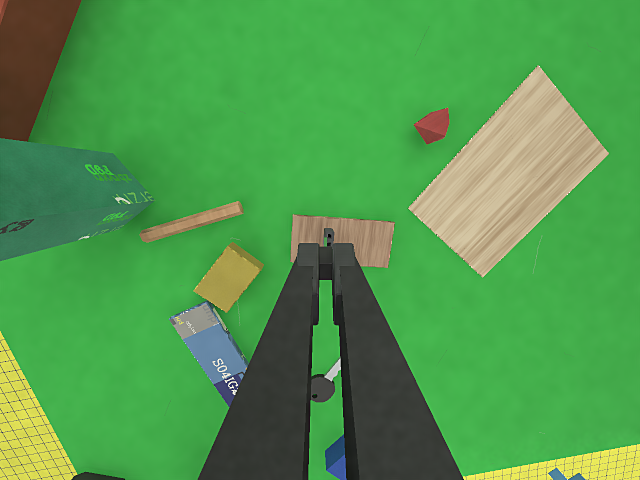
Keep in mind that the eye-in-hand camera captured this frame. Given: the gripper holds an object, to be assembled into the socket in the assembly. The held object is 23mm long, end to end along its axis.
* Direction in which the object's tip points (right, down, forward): [0.01, -0.60, 0.80]
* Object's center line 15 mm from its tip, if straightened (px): (327, 250)
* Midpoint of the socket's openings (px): (329, 240)
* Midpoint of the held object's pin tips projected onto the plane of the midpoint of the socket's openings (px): (324, 238)

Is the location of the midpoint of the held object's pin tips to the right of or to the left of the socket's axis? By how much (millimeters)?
3 mm left

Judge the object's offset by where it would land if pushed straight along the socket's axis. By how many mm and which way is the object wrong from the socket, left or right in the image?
3 mm left
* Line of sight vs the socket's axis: 14 degrees
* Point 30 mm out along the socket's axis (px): (334, 255)
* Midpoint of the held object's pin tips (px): (325, 242)
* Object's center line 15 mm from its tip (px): (325, 260)
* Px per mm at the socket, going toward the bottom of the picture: 1.7

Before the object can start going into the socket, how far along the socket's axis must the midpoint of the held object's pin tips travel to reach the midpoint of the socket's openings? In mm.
Unclear when looking along the axis: about 0 to 12 mm. A look from the side would settle it.

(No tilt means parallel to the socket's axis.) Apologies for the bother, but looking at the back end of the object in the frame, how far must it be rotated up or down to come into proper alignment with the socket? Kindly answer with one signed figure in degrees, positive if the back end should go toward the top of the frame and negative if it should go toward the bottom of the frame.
+23°

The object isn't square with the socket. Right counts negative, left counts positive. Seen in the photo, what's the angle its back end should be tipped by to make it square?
-3°

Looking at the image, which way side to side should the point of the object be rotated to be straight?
Left
